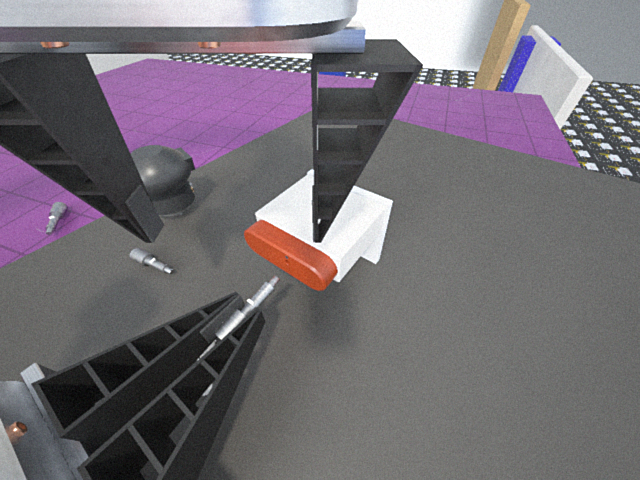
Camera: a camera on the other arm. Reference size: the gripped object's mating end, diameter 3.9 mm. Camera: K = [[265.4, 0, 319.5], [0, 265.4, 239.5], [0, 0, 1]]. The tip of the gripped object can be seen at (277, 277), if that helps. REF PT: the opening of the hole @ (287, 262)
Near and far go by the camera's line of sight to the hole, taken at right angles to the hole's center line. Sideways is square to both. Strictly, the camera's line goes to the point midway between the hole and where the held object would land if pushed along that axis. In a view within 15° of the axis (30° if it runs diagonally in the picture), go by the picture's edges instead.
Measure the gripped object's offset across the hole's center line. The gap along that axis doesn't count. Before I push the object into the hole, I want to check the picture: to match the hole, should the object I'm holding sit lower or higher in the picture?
higher
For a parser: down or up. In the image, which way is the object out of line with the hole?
down
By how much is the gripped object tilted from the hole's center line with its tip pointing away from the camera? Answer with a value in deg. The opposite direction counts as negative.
-6
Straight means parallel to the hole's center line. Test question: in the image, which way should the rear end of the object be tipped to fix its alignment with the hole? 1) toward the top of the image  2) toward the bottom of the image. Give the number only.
1
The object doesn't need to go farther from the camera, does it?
No, it doesn't.
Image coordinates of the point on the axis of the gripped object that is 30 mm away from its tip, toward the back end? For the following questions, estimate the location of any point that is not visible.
(238, 321)
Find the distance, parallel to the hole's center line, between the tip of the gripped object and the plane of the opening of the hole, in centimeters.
1.00 cm
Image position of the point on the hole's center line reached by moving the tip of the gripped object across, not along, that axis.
(275, 274)
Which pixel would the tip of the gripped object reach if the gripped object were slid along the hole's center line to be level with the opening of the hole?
(289, 266)
